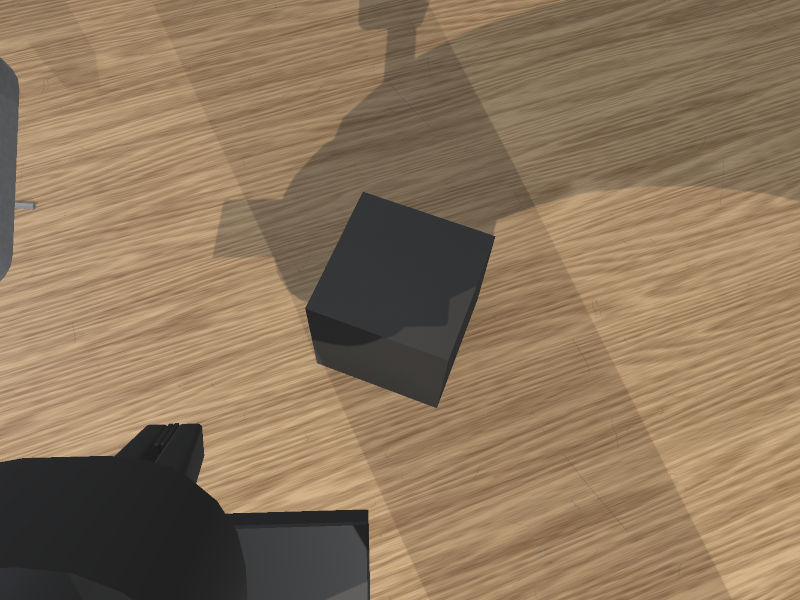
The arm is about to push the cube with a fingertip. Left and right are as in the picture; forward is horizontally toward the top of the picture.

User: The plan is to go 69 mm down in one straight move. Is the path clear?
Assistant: Yes
